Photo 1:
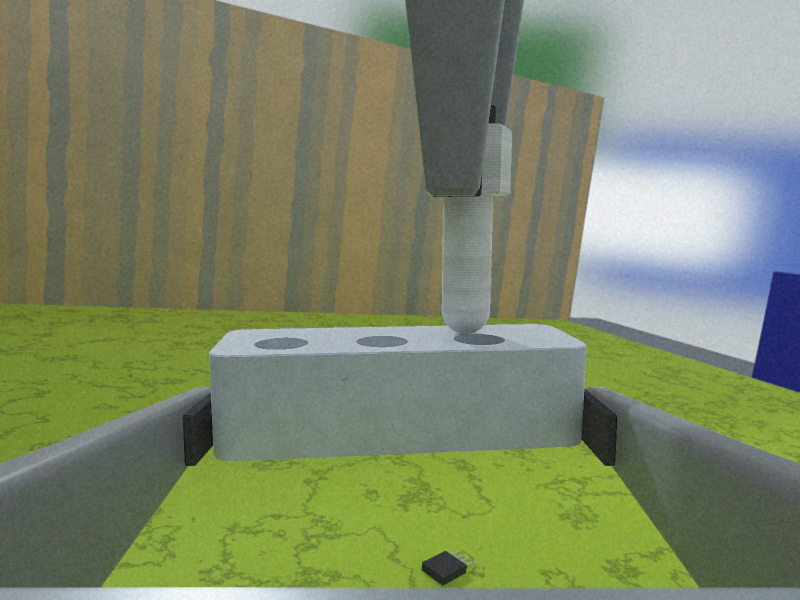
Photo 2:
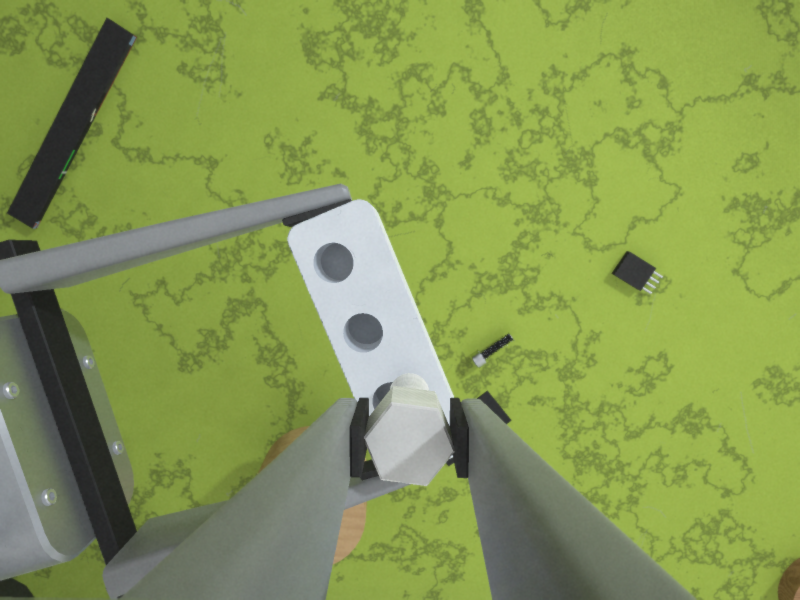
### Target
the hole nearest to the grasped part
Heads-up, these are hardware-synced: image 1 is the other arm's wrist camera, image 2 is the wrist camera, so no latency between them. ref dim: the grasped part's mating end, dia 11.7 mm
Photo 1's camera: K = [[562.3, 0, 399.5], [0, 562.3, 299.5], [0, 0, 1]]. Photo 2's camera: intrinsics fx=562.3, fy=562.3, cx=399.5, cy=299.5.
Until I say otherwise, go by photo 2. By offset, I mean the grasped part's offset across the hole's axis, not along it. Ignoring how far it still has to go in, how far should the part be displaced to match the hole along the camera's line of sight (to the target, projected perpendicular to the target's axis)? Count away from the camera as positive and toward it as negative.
+4.4 mm

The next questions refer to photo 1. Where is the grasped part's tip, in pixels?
(465, 333)

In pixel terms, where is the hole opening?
(479, 339)

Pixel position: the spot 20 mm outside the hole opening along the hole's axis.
(481, 253)

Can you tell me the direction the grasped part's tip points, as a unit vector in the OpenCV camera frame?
[0.00, 0.99, 0.15]

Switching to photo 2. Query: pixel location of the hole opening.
(392, 401)

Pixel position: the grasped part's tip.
(409, 388)

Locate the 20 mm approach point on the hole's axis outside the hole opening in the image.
(389, 422)

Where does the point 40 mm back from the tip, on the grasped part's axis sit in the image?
(409, 432)

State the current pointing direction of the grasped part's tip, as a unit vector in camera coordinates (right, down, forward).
[0.02, -0.10, 0.99]

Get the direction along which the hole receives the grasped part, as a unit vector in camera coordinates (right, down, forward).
[0.02, -0.10, 0.99]

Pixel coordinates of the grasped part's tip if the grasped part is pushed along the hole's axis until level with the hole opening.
(409, 388)

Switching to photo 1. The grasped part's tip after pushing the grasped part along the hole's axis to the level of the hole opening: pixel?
(465, 333)
